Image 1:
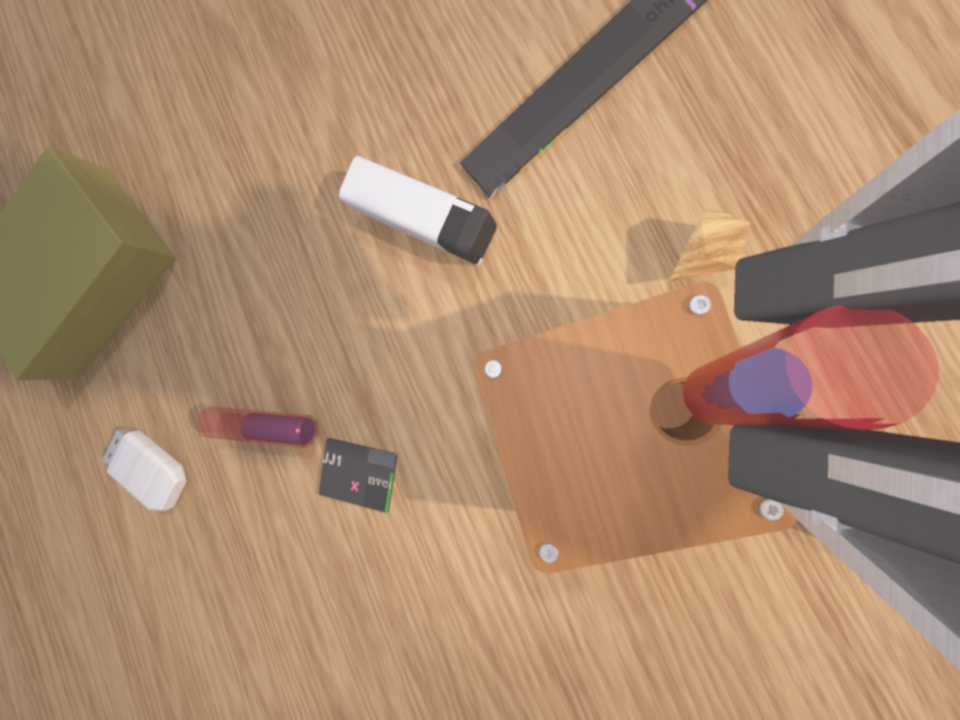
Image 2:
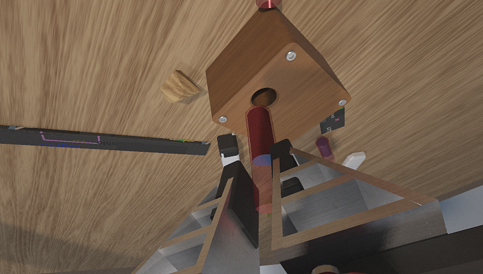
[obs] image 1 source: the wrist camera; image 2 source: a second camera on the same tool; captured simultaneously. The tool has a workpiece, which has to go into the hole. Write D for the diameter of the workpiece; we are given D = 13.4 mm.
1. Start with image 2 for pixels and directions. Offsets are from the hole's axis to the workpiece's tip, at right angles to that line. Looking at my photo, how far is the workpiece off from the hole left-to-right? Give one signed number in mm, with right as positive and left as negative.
-5.7 mm
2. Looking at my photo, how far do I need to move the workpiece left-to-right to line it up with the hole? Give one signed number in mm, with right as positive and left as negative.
+5.7 mm
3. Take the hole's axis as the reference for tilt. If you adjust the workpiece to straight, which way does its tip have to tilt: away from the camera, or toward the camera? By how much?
Away from the camera, 1.7 degrees
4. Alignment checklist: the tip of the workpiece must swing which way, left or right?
left
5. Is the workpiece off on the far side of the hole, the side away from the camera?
No
